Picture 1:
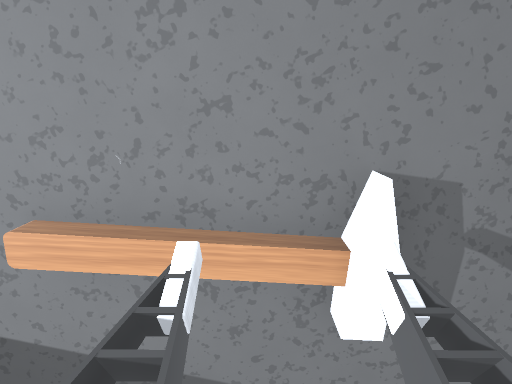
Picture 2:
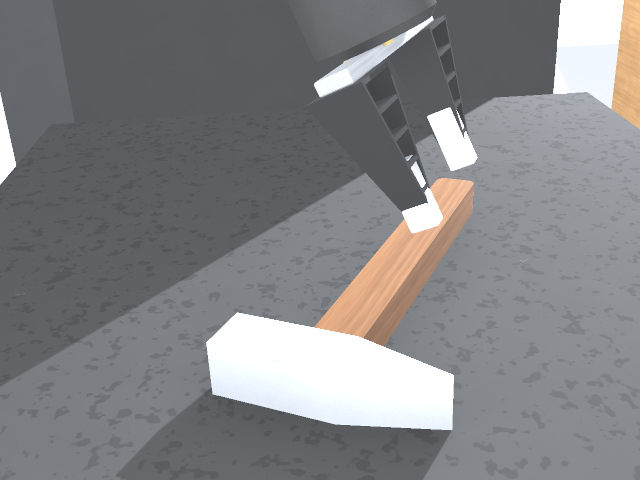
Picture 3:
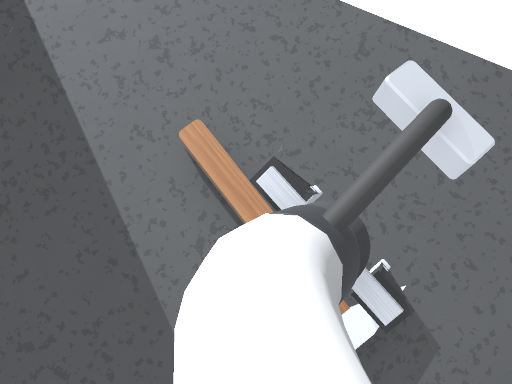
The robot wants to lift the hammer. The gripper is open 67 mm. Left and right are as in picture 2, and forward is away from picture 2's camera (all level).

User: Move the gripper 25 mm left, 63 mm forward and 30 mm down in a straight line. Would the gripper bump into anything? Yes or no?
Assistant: No
